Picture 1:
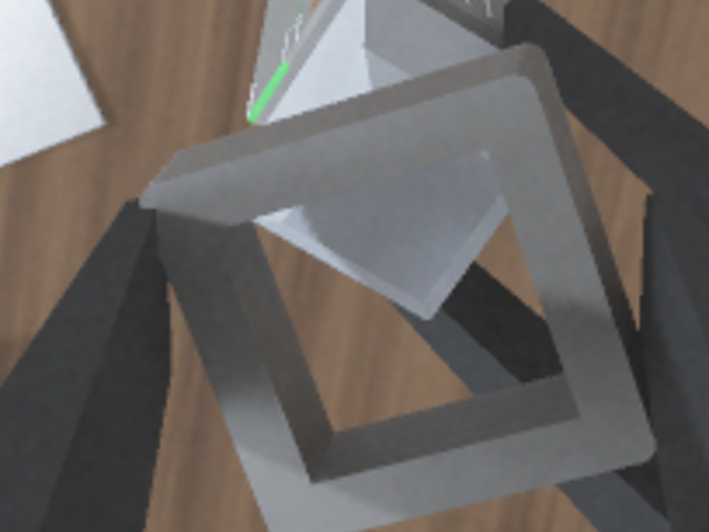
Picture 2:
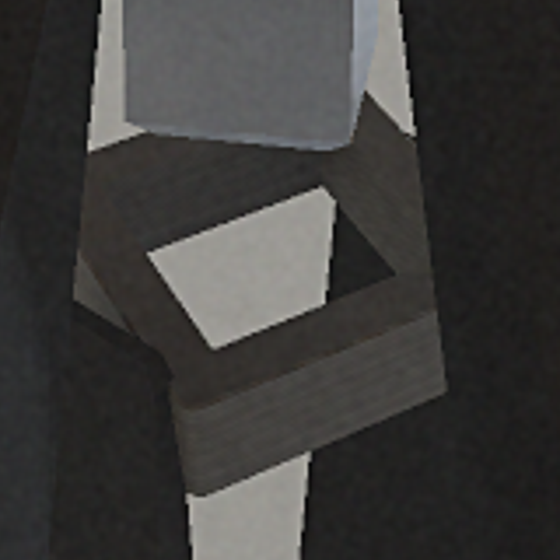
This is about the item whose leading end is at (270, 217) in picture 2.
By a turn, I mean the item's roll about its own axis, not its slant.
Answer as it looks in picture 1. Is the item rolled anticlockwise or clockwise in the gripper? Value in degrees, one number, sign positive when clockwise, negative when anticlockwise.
-19
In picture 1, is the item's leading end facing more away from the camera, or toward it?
away
